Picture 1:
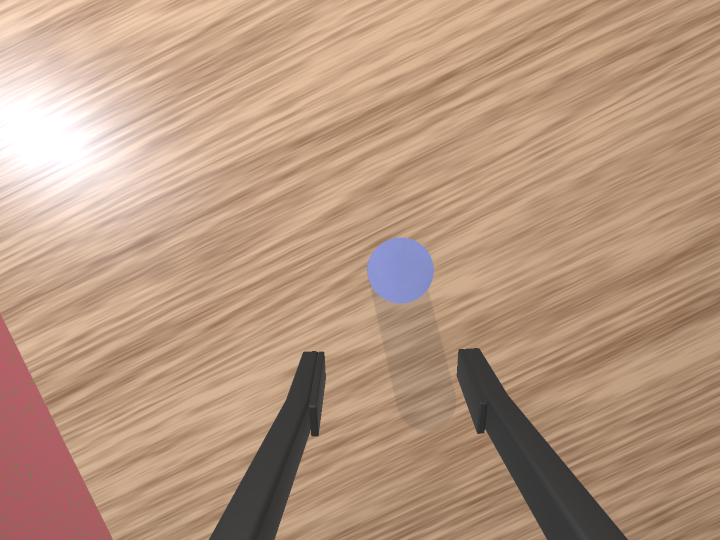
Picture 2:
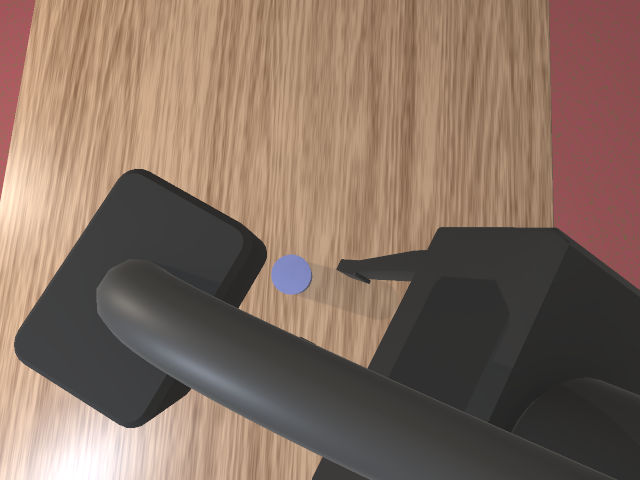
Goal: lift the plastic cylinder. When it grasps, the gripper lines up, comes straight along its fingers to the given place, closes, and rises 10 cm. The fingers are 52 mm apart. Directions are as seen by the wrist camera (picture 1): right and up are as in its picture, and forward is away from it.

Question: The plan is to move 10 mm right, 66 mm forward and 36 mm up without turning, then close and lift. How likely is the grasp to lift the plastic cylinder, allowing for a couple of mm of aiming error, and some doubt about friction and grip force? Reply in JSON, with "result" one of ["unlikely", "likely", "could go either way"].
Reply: {"result": "likely"}

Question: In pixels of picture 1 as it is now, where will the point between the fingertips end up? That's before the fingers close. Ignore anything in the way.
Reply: (401, 272)

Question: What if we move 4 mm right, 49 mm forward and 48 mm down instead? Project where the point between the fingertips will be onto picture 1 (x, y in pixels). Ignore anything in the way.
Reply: (392, 437)

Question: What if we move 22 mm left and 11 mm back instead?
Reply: (332, 370)

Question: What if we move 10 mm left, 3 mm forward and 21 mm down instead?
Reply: (365, 413)

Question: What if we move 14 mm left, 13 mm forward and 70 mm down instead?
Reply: (356, 521)

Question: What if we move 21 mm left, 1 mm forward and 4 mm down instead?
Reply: (337, 372)

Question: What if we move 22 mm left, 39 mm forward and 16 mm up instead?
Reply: (339, 312)

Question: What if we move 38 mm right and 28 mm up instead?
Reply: (488, 293)

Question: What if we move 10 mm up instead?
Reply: (391, 338)
